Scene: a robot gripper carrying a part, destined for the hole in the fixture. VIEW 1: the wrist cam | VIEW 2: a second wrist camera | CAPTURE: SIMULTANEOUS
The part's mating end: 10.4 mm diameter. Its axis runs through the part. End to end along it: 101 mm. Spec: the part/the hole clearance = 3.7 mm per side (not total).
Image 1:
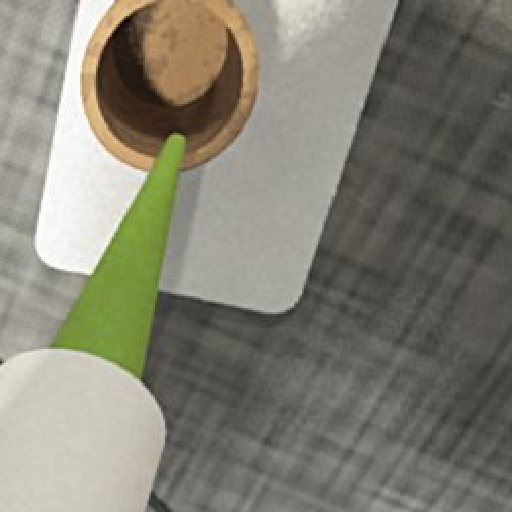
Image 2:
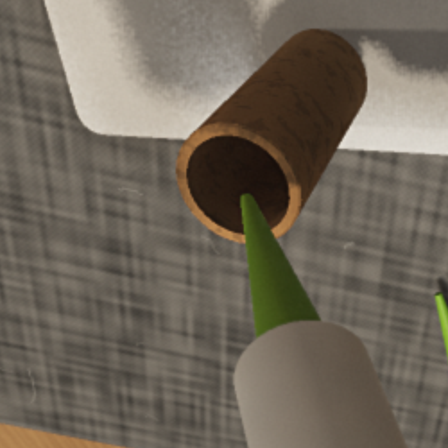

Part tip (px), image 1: (176, 142)
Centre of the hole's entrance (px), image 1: (168, 81)
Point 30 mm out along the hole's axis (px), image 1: (166, 120)
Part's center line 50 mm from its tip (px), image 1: (60, 456)
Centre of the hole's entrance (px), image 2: (238, 187)
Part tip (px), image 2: (247, 199)
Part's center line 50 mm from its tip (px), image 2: (311, 399)
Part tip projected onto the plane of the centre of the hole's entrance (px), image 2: (264, 175)
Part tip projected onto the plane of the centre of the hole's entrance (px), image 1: (176, 127)
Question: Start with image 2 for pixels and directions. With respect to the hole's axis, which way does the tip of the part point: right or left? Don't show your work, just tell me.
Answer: Left
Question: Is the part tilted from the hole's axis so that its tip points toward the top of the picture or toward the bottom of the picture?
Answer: Up
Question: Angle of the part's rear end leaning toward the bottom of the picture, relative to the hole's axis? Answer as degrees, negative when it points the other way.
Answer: +7
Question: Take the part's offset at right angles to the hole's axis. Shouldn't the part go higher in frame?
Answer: No
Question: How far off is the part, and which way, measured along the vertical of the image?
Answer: 2.1 mm toward the top
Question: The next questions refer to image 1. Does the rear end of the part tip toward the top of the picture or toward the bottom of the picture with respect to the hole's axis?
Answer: Down
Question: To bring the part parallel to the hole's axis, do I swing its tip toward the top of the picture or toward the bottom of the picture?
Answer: Down
